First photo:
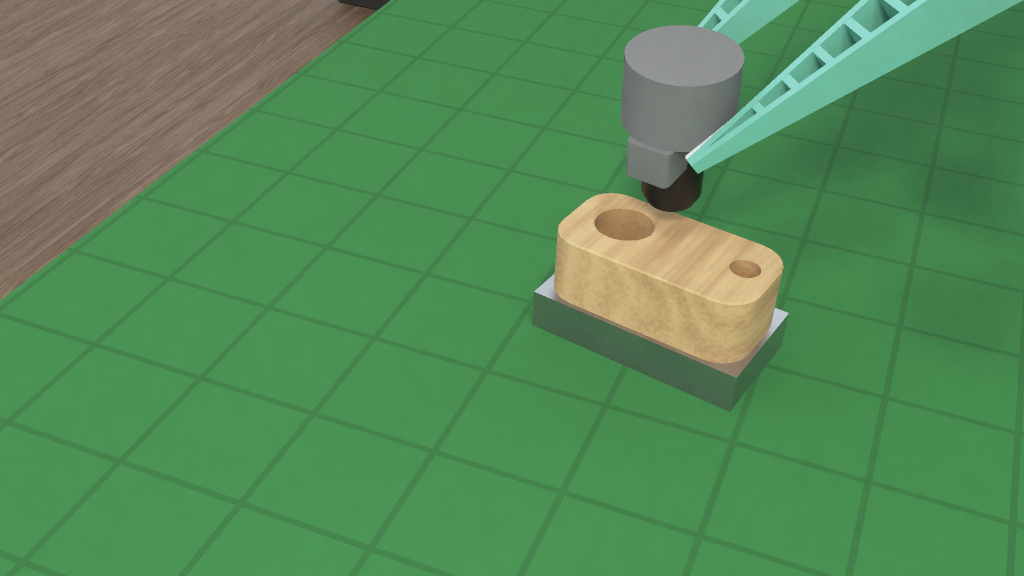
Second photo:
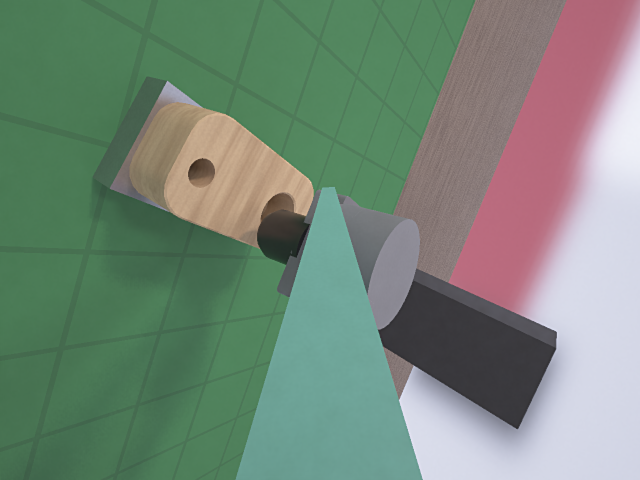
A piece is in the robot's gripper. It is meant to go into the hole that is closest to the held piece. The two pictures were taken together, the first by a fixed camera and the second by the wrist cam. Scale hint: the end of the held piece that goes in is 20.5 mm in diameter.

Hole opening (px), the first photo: (624, 222)
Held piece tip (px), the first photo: (670, 196)
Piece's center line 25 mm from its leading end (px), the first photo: (676, 136)
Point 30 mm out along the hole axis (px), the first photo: (633, 147)
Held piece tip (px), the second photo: (272, 232)
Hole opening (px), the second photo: (279, 215)
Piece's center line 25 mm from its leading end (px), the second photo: (321, 249)
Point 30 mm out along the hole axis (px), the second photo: (329, 239)
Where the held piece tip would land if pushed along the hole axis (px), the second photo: (253, 222)
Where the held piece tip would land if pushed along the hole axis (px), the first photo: (666, 224)
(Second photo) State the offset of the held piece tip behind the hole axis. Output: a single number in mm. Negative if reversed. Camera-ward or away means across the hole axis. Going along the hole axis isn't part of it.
-12.5
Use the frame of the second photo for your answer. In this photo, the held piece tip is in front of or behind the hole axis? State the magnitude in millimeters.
12.5 mm in front
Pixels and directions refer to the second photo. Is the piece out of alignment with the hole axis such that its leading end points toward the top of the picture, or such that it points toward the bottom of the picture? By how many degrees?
6° down
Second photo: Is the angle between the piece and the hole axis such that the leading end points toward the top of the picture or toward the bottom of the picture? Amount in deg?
6° down
